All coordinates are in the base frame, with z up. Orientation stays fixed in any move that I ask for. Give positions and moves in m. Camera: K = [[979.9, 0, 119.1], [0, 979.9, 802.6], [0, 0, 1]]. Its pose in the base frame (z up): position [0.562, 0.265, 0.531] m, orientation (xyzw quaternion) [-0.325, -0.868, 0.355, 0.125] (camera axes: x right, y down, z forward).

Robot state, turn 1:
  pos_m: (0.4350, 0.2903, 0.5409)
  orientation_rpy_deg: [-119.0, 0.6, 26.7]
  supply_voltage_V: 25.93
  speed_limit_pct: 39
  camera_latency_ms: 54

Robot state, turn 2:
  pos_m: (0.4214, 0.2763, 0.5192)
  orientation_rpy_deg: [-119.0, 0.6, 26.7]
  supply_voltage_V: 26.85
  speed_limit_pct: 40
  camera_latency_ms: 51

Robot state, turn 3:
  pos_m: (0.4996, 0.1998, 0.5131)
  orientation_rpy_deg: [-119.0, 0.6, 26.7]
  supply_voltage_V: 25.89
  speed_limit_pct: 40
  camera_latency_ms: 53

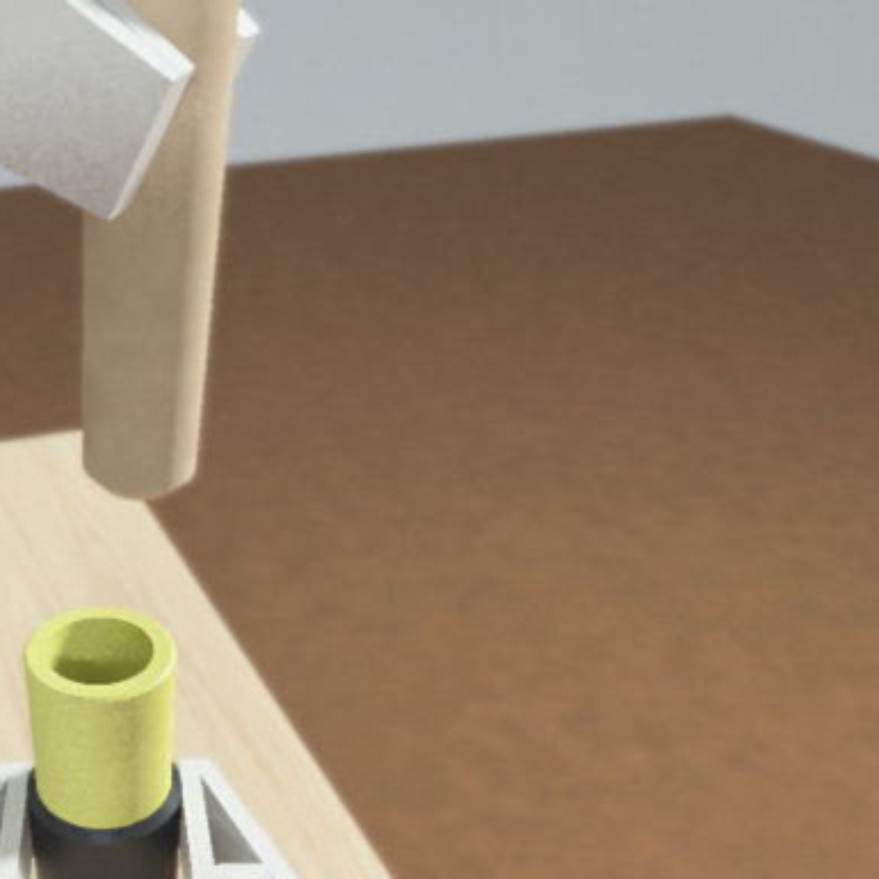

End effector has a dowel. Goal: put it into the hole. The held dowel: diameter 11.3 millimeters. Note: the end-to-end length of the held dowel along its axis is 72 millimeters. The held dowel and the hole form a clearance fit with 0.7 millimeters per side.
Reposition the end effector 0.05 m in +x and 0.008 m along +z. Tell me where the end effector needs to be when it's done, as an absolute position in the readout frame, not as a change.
(0.5496, 0.1998, 0.5211)
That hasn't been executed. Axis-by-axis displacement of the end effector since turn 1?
(0.0646, -0.0905, -0.0278)
